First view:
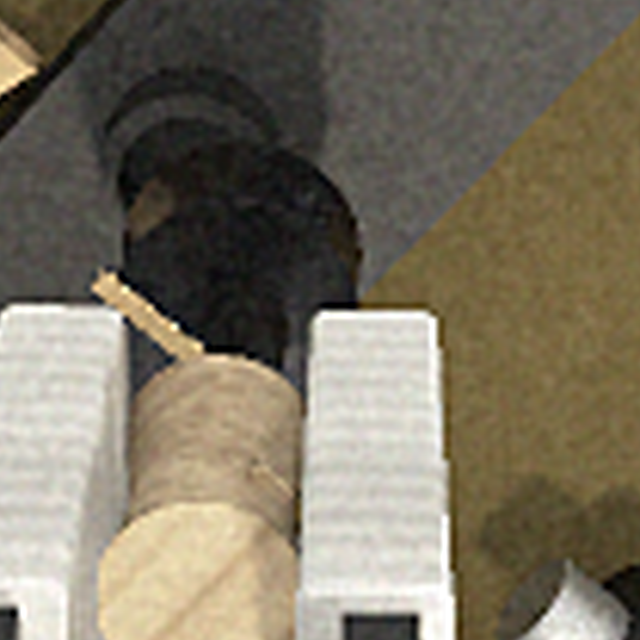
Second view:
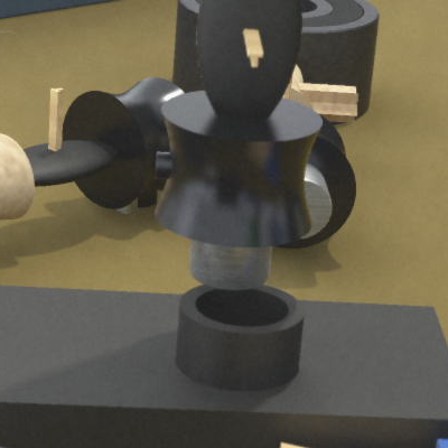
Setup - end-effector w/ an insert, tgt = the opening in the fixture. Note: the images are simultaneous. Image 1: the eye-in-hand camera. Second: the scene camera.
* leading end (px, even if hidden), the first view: (246, 219)
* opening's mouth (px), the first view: (186, 182)
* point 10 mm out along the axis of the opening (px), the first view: (178, 229)
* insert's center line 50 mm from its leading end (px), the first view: (211, 511)
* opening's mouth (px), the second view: (242, 306)
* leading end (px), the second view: (229, 274)
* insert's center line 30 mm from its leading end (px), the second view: (249, 34)
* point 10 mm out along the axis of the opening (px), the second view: (249, 228)
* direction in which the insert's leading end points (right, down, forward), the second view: [-0.11, 0.92, 0.38]
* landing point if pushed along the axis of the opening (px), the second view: (227, 288)
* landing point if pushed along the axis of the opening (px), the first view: (247, 211)
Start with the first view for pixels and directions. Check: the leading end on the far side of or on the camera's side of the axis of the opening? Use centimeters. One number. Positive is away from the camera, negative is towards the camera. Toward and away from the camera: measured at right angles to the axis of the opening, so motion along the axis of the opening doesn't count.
0.2
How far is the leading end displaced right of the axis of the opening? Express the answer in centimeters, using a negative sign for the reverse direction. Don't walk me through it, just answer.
0.5
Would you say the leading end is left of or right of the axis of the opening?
right
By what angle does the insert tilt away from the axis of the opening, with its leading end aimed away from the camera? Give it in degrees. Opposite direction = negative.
0
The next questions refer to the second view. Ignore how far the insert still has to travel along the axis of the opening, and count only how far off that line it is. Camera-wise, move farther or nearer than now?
Nearer
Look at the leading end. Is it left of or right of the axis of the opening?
left
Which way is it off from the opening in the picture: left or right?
Left
